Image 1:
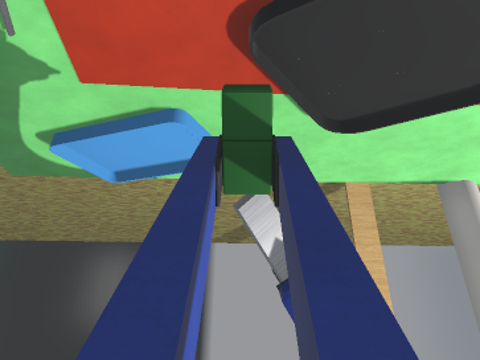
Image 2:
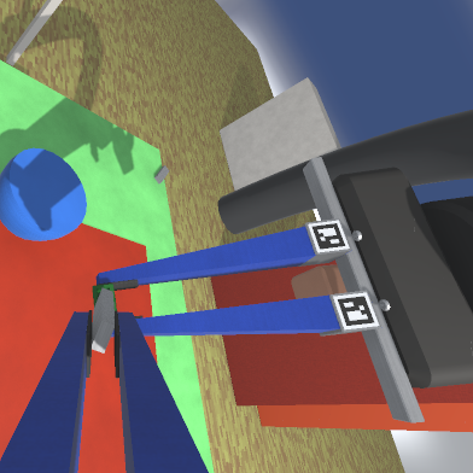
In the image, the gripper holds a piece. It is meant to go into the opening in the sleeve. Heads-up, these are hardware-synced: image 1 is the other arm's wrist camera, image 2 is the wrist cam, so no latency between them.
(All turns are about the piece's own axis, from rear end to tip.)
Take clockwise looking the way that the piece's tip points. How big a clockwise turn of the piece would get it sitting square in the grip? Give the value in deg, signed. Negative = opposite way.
-20

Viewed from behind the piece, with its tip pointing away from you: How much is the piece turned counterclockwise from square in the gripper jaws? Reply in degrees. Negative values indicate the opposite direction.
-20

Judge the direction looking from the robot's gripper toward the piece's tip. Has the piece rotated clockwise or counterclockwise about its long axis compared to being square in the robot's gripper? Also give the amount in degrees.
20° clockwise
